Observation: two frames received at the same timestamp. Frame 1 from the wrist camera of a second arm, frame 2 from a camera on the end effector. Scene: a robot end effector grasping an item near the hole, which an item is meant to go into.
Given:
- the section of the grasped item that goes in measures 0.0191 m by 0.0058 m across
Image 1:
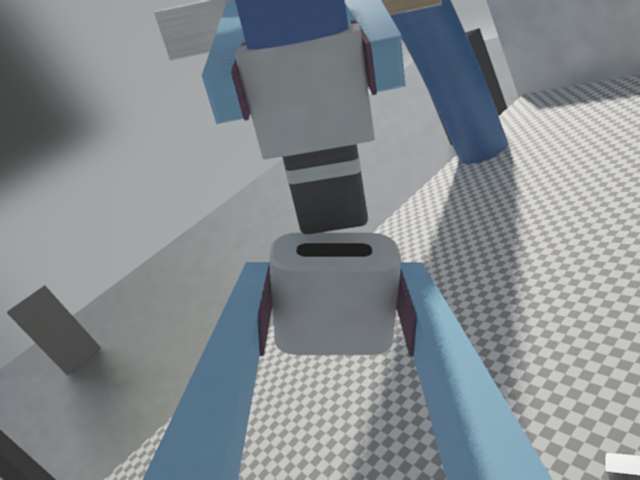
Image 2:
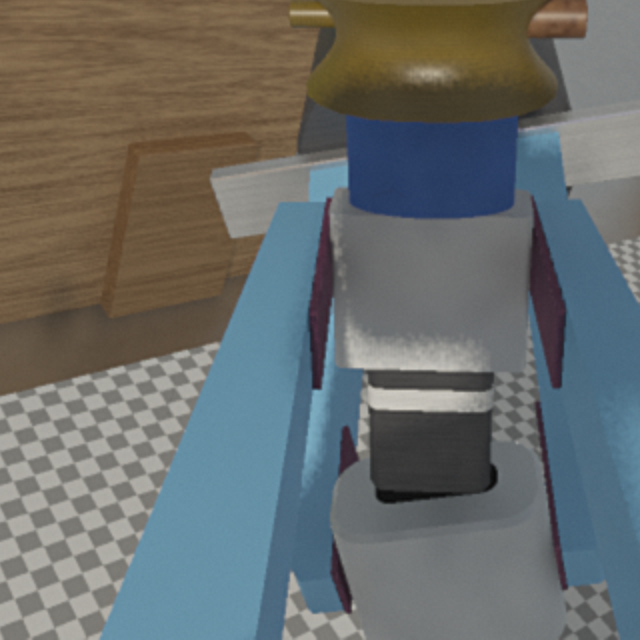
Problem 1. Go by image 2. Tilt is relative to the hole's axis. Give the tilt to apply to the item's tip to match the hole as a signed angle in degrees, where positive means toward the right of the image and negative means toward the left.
+11°
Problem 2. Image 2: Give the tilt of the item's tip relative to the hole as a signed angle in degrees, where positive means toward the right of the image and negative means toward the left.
-11°
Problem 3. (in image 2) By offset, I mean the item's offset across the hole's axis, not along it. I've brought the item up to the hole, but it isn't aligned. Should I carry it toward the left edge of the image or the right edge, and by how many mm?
The right edge, 0.9 mm
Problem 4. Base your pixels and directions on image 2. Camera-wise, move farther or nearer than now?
Farther
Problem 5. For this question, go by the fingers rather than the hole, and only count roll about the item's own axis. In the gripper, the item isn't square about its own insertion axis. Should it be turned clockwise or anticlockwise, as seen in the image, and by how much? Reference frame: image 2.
anticlockwise, 3°
